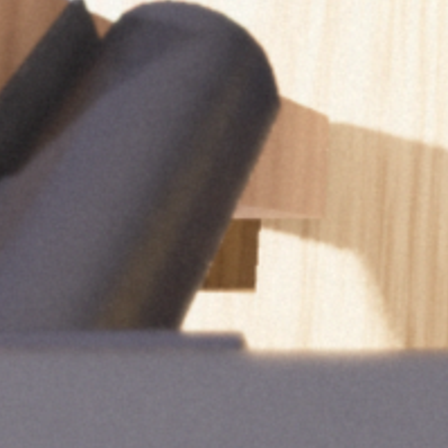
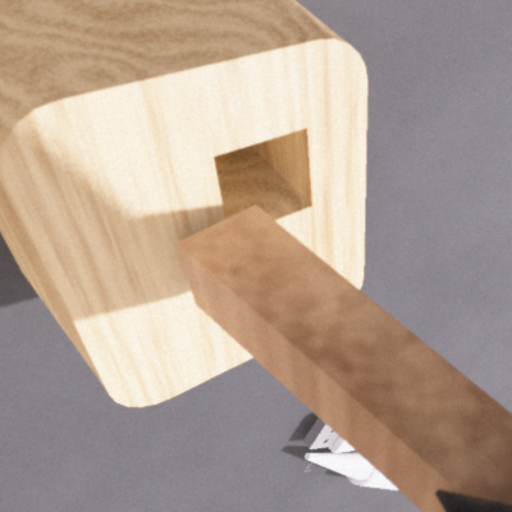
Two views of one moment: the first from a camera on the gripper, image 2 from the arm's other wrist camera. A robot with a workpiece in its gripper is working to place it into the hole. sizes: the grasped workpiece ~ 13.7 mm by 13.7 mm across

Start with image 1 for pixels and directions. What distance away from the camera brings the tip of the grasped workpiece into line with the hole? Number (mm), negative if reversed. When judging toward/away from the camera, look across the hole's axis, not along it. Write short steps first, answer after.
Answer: Image 1: tip at (276, 166), hole at (199, 233)
Image 2: tip at (225, 255), hole at (267, 183)
Let g be the gap along the axis, d the offset away from image 1's camera, and s the offset downward in image 1
s ≈ -10.7 mm
In image 1 it looks -8.0 mm out along the axis: 0.29 g + 0.95 d + 0.11 s = -8.0
In image 2 it looks 3.4 mm out along the axis: 0.71 g + 0.47 d - 0.52 s = 3.4
Solving: g = 2.1 mm, d = -7.8 mm
Final answer: 7.8

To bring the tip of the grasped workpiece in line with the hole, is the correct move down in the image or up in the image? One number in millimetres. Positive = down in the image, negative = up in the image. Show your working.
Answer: Tip at (276, 166), hole at (199, 233)
Gap along the axis ≈ 2.0 mm
Pushed straight in, it lands at (279, 168)
Its miss has a component of 80.9 px up in the image
Scale that way ≈ 7.57 px/mm
Offset = 80.9 / 7.57 = 10.7 mm
Final answer: 10.7

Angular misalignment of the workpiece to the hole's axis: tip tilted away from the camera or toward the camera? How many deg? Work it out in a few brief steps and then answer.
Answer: If it were straight, the workpiece would be seen about 14° from end-on
It's seen about 21° from end-on
Its back end leans 21 - 14 = 7° away from the camera, so its tip points toward the camera
Final answer: 7° toward

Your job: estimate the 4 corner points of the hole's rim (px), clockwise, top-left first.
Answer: (143, 173), (264, 176), (256, 293), (133, 291)

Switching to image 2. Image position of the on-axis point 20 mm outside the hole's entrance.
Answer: (341, 258)

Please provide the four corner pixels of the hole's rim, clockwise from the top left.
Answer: (213, 156), (307, 127), (312, 206), (228, 238)

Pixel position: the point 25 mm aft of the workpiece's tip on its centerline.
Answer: (330, 346)

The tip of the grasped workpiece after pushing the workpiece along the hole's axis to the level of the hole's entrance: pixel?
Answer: (218, 248)

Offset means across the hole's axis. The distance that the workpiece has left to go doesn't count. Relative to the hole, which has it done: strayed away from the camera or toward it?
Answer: away

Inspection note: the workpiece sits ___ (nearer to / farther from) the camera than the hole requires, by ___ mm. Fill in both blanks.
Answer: Farther from, 3.8 mm

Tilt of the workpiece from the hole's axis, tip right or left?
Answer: left

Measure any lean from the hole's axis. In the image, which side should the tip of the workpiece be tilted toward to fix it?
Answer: Right
